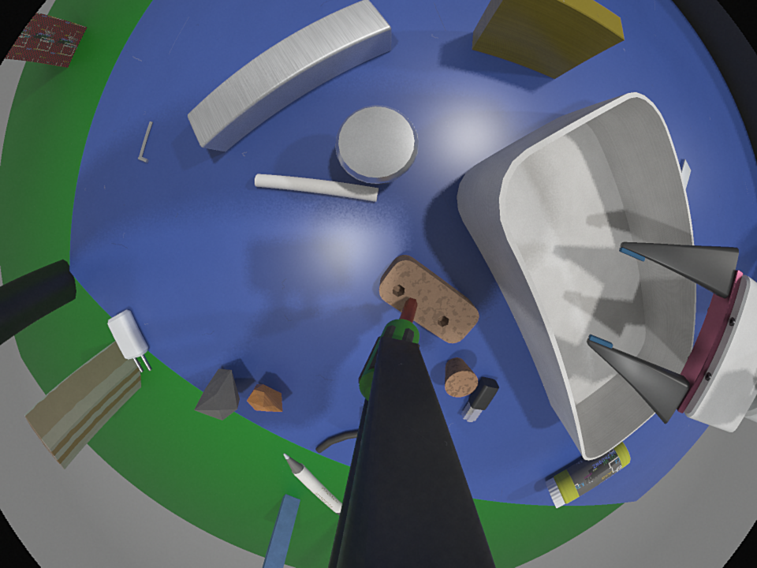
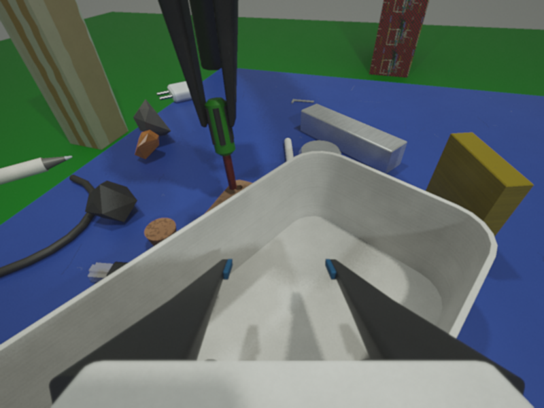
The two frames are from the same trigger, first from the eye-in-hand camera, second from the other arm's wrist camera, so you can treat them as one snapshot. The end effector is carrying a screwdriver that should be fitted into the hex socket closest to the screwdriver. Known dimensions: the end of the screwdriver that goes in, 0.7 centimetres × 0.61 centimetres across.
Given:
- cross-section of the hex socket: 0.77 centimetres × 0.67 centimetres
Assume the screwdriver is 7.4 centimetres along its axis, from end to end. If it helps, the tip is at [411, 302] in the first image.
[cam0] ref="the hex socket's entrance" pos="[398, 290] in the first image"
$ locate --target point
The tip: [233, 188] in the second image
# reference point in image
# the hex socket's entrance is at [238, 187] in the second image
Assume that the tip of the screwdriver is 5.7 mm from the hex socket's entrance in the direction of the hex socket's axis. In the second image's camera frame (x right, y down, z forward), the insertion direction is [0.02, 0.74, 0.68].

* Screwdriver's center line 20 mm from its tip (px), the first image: [406, 319]
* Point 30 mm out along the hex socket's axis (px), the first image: [400, 312]
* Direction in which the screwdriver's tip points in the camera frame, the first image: [0.23, -0.36, 0.90]
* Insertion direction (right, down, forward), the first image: [0.03, -0.33, 0.95]
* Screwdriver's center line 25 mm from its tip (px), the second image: [227, 161]
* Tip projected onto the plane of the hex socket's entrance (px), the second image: [234, 193]
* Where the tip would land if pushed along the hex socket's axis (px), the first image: [411, 299]

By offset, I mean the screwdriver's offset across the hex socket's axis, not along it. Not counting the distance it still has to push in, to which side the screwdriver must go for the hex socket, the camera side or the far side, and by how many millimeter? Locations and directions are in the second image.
To the far side, 7 mm.

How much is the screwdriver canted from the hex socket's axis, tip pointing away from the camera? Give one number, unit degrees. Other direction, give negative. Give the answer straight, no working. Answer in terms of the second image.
-12

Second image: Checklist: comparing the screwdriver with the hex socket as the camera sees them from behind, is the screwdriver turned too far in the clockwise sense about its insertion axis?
No

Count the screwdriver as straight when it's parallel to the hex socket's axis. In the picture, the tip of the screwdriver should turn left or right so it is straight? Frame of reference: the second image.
left

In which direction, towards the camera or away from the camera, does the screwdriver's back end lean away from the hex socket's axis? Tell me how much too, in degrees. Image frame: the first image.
1 degree away
